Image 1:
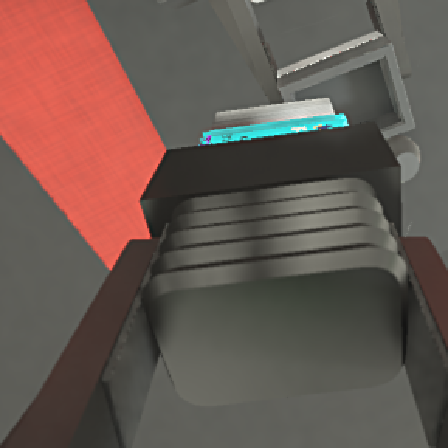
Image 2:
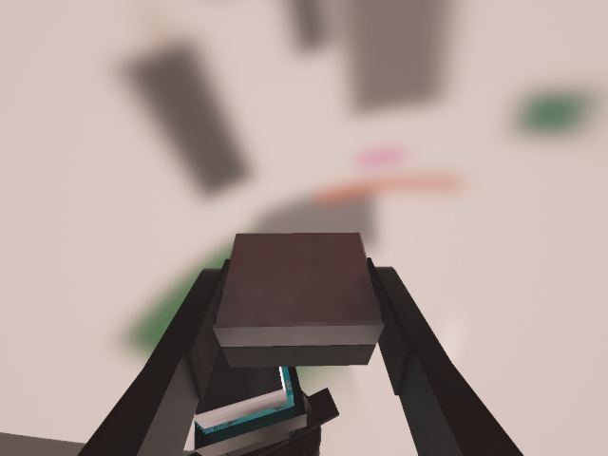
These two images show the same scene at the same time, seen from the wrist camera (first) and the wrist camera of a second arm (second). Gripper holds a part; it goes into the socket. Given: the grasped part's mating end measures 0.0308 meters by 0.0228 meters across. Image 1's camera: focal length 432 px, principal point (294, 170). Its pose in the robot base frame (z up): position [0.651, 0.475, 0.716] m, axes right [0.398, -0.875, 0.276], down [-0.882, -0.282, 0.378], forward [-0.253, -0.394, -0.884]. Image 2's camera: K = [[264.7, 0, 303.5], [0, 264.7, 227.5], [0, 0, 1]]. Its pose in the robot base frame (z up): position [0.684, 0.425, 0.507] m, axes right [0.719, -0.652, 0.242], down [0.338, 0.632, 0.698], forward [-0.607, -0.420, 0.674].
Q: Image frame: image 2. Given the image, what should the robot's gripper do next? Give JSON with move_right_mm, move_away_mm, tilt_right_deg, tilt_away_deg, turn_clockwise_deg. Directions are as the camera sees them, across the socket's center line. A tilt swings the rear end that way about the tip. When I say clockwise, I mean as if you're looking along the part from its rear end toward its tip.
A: {"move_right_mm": 23.5, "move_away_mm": 1.0, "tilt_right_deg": 0, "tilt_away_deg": 0, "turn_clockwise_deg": -14}

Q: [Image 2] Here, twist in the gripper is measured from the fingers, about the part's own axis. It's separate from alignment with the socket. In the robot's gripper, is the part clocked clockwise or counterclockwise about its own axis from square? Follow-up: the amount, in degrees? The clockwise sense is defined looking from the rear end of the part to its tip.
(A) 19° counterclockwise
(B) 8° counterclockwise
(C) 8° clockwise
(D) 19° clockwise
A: B
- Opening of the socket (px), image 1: (348, 108)
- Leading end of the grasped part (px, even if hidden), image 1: (278, 140)
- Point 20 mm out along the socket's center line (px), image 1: (358, 130)
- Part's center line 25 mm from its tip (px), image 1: (279, 182)
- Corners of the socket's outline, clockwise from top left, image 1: (292, 94), (383, 58), (402, 122), (316, 153)
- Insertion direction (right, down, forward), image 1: [-0.03, -0.45, 0.89]
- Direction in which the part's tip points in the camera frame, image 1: [-0.04, -0.45, 0.89]
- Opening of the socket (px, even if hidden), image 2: (299, 317)
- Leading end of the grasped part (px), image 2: (237, 368)
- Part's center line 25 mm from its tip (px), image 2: (247, 391)
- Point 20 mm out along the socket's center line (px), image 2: (299, 344)
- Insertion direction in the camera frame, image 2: [0.01, -0.74, -0.67]
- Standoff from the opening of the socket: 23.1 mm
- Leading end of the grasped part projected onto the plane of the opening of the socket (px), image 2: (226, 339)
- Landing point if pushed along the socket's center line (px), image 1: (278, 113)
